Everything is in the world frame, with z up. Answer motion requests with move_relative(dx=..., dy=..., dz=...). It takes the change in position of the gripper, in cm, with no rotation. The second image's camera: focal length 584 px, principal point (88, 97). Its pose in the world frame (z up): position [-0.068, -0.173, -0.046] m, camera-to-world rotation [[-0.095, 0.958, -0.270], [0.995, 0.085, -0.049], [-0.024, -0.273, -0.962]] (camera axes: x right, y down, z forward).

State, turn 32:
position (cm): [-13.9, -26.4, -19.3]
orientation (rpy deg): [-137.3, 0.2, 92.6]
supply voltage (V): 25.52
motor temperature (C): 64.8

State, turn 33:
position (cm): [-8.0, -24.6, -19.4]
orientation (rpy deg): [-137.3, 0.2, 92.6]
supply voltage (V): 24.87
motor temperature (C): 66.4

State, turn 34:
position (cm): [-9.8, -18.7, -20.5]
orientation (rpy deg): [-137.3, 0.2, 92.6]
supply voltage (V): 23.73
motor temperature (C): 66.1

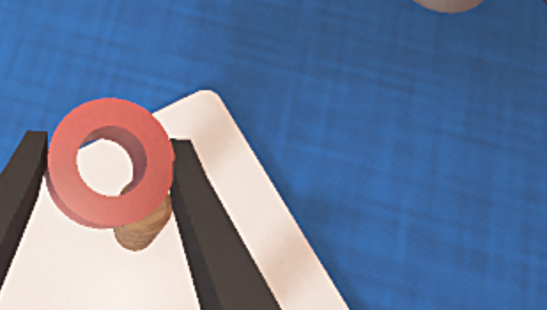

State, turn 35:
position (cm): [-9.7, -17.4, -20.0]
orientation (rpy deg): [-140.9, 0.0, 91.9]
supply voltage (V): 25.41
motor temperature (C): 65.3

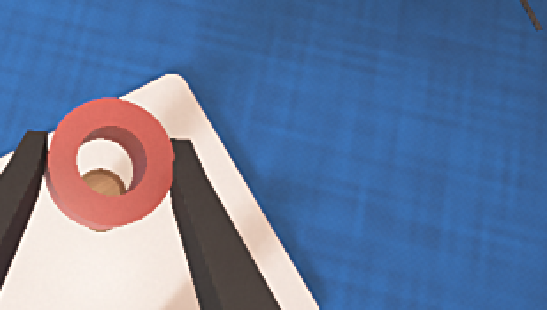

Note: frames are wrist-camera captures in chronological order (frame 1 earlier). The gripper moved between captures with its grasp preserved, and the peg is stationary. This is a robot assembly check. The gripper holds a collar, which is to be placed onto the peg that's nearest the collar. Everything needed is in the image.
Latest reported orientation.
[-140.9, 0.0, 91.9]

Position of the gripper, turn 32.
[-13.9, -26.4, -19.3]
